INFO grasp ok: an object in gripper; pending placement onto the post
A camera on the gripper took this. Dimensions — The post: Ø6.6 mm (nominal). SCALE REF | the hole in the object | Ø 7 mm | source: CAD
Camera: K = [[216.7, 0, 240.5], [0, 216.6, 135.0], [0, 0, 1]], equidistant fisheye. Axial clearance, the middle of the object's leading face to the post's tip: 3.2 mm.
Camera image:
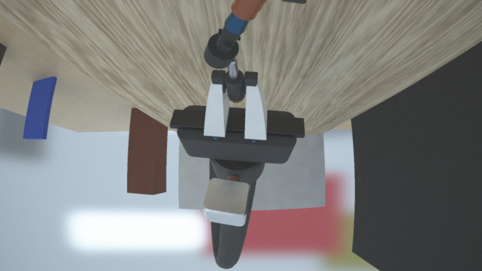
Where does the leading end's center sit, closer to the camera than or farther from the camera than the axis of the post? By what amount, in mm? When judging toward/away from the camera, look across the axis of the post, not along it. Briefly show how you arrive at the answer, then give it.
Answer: Leading end at (218, 56), post at (231, 58)
Gap along the axis ≈ 3.2 mm
Pushed straight on, it lands at (218, 59)
Its miss has a component of 2.2 px farther from the camera
Scale that way ≈ 1.39 px/mm
Offset = 2.2 / 1.39 = 1.6 mm
Answer: Farther, 1.6 mm
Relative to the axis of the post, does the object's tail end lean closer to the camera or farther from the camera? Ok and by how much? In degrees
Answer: Closer, 9°
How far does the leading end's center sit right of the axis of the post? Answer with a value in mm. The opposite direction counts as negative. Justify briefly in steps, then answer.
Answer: Leading end at (218, 56), post at (231, 58)
Gap along the axis ≈ 3.2 mm
Pushed straight on, it lands at (218, 59)
Its miss has a component of 12.5 px left
Scale that way ≈ 1.71 px/mm
Offset = 12.5 / 1.71 = 7.3 mm
Answer: -7.3
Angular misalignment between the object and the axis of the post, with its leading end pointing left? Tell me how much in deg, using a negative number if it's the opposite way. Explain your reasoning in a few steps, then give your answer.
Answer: Leading end at (218, 56)
30 mm back along its center line: (234, 26)
If it were straight, that would be at (210, 21)
The difference has a component of 22.9 px right
At about 2.2 px/mm, that's 22.9 / 2.2 = 10.4 mm
Its tail end leans asin(10.4 / 30) = 20° that way, so its leading end points left
Answer: +20
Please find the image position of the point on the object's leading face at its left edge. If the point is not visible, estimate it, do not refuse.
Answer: (203, 56)
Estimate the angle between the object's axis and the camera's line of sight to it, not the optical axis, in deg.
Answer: 31°
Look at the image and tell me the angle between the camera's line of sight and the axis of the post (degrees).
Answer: 33°
